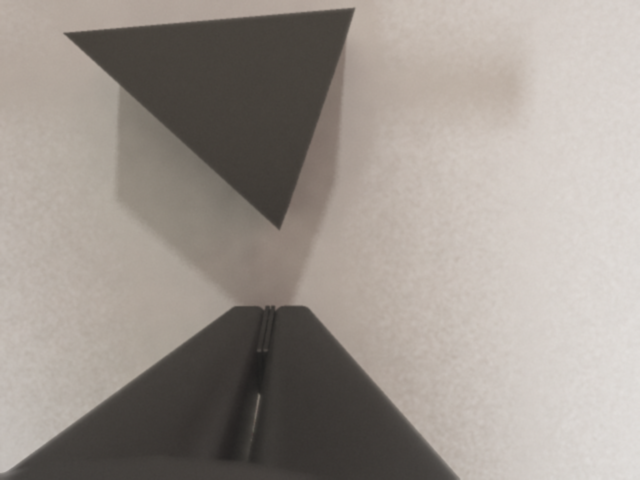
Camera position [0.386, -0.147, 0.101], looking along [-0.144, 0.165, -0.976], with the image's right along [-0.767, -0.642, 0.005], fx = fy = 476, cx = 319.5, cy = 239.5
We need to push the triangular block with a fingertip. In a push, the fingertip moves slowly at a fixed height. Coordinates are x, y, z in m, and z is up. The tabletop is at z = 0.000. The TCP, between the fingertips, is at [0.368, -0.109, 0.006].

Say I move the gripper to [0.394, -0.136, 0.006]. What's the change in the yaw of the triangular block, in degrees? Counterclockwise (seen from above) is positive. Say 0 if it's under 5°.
13

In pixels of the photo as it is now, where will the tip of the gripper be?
[253, 148]
